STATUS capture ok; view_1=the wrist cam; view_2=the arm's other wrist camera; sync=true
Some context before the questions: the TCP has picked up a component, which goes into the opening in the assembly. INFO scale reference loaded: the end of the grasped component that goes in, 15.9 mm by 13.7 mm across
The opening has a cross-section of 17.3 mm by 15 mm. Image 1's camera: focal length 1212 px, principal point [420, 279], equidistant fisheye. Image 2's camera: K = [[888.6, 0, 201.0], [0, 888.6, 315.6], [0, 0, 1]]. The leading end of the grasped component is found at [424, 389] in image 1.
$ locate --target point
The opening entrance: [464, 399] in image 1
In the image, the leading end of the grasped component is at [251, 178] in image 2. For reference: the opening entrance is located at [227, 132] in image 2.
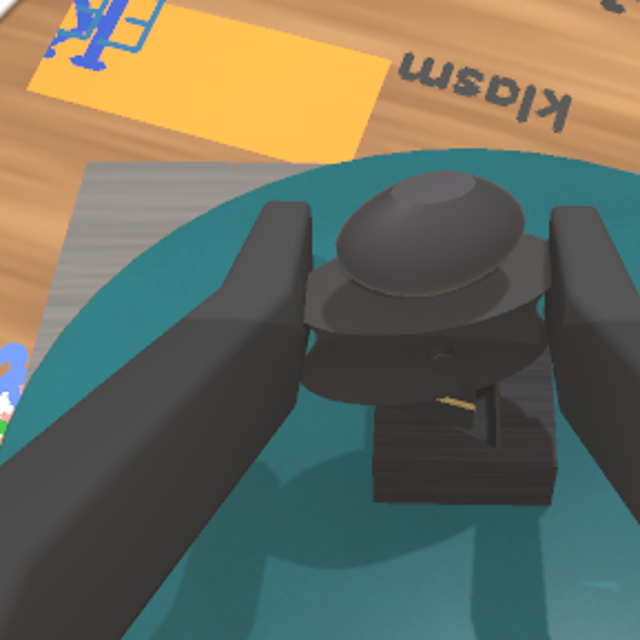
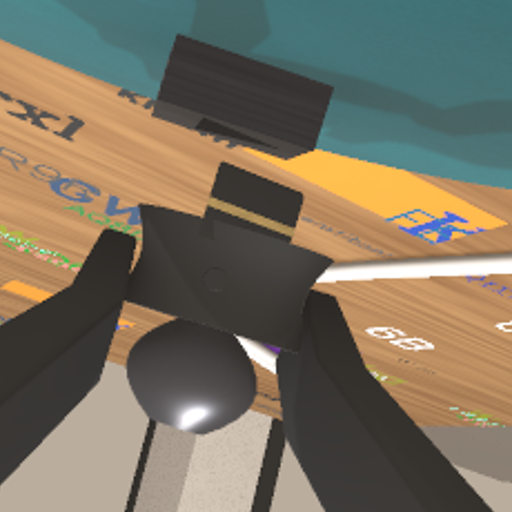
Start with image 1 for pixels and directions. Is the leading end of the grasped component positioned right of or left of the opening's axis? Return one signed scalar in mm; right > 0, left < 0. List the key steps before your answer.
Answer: Tip at [424, 389], opening at [464, 399]
Gap along the axis ≈ 6.3 mm
Pushed straight in, it lands at [423, 415]
Its miss has a component of 40.2 px left
Scale that way ≈ 7.1 px/mm
Offset = 40.2 / 7.1 = 5.7 mm
Answer: -5.7
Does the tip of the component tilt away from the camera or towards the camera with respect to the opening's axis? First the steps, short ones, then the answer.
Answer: If it were straight, the component would be seen about 37° from end-on
It's seen about 31° from end-on
Its back end leans 37 - 31 = 6° towards the camera, so its tip points away from the camera
Answer: away
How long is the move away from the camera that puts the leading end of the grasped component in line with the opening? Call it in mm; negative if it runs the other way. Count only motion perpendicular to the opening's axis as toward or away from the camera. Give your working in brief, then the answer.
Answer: Image 1: tip at [424, 389], opening at [464, 399]
Image 2: tip at [251, 178], opening at [227, 132]
Let g be the gap along the axis, d the offset away from image 1's camera, and s the offset to the right in image 1
s ≈ -5.7 mm
In image 1 it looks 1.0 mm out along the axis: 0.59 g + 0.81 d + 0.02 s = 1.0
In image 2 it looks 5.9 mm out along the axis: 0.99 g + 0.13 d - 0.02 s = 5.9
Solving: g = 6.3 mm, d = -3.2 mm
Answer: 3.2
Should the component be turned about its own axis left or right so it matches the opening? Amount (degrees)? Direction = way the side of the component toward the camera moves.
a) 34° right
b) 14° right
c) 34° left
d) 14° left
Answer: d
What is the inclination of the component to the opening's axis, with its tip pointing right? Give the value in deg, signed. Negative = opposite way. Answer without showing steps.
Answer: -1
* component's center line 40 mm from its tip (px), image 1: [432, 200]
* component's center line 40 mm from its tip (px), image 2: [179, 413]
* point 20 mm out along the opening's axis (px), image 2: [191, 248]
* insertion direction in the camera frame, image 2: [0.29, -0.95, -0.07]
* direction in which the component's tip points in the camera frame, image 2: [0.29, -0.96, 0.03]
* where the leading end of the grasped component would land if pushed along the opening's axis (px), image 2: [263, 141]
